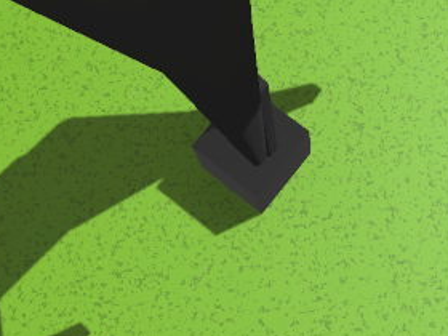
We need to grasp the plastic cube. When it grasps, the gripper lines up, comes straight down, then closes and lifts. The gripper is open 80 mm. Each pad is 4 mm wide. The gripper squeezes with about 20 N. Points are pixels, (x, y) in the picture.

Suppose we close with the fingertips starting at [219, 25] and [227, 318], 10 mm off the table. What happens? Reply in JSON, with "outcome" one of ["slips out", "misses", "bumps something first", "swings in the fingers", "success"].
{"outcome": "slips out"}
